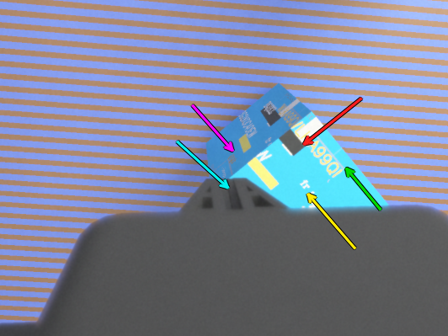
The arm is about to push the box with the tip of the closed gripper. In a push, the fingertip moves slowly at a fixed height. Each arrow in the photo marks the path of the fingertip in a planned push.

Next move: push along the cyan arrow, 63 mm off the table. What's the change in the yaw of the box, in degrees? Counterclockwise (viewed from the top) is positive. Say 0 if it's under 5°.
13
